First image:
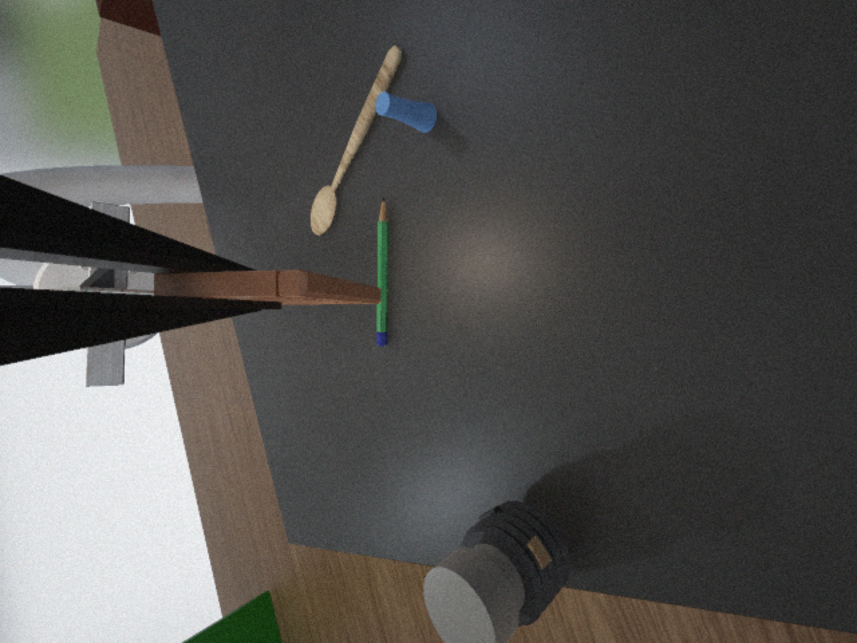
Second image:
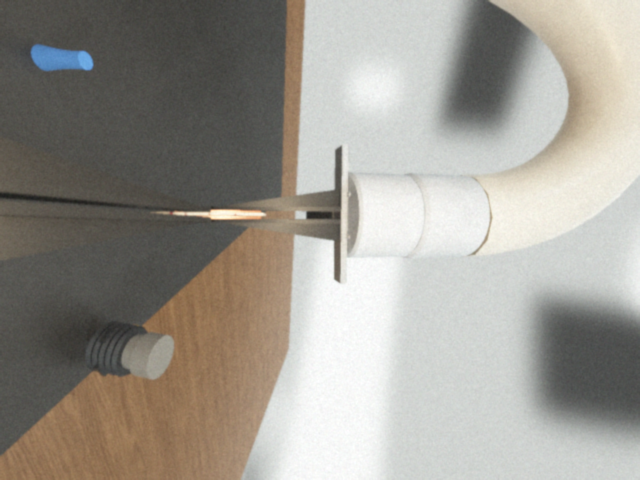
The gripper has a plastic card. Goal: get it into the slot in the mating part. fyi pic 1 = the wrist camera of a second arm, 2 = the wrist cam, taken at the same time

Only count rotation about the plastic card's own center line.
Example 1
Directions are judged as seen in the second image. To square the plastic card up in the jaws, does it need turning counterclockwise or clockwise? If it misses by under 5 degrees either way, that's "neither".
neither
